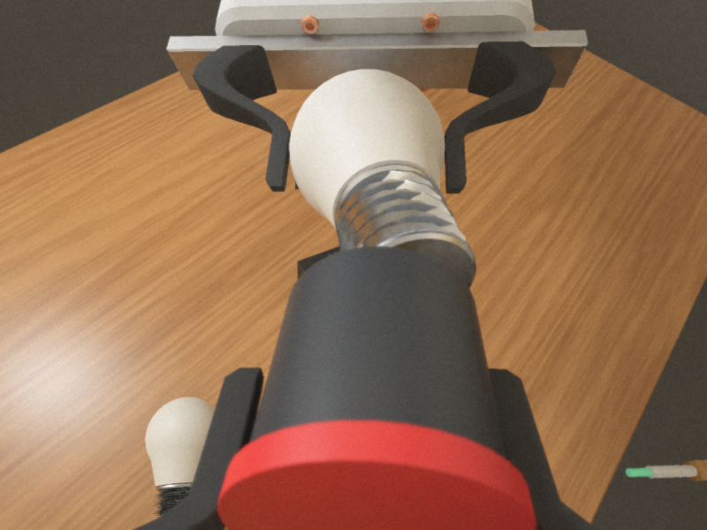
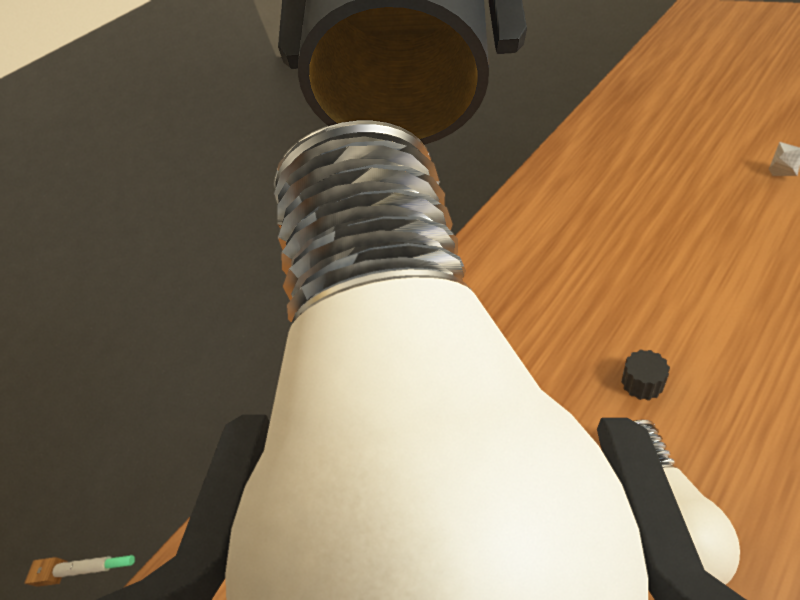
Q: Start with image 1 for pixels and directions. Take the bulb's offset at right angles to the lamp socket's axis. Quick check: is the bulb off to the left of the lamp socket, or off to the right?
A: It's off to the right.
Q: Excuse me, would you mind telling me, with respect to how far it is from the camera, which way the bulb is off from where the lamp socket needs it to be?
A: Too far from the camera
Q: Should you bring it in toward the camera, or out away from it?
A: In toward the camera
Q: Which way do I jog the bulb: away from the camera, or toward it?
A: toward
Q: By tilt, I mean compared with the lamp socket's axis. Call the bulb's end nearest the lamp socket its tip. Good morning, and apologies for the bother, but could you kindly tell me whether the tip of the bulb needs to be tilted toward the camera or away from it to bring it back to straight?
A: Toward
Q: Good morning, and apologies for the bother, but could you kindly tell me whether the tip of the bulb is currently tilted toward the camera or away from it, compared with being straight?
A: Away
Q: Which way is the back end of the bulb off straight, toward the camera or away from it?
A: Toward the camera, by 3°.
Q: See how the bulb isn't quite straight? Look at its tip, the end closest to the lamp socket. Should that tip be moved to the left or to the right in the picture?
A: Left
